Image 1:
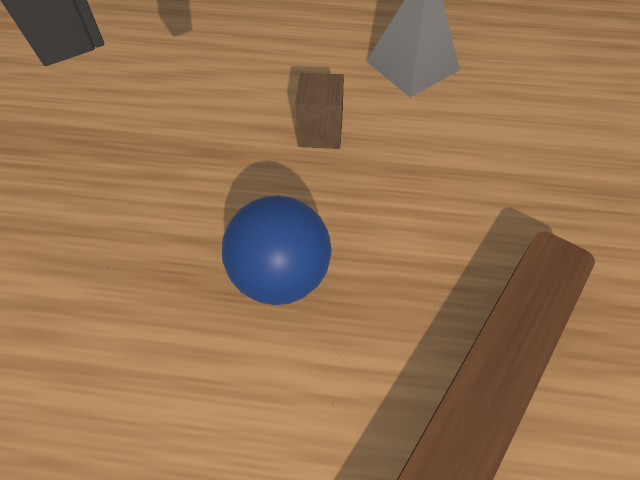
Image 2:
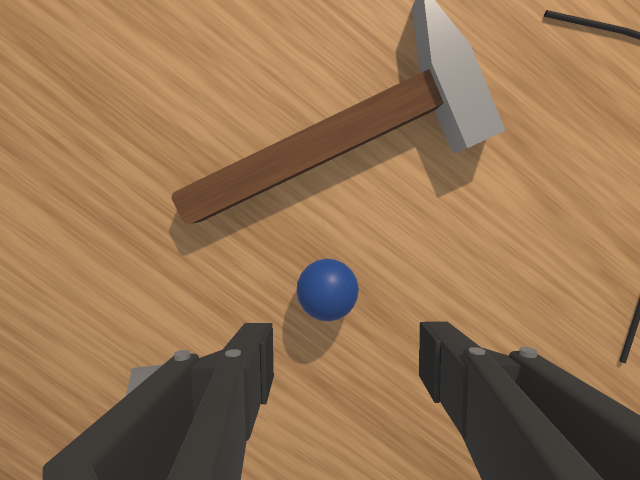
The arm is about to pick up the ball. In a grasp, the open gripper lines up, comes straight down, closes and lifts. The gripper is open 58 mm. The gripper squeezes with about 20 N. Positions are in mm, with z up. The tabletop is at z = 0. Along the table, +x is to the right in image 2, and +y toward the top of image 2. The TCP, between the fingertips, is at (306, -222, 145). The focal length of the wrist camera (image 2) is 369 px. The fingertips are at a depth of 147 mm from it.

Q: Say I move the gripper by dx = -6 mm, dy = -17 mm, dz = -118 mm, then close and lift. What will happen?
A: It's held firmly, and lifts cleanly.
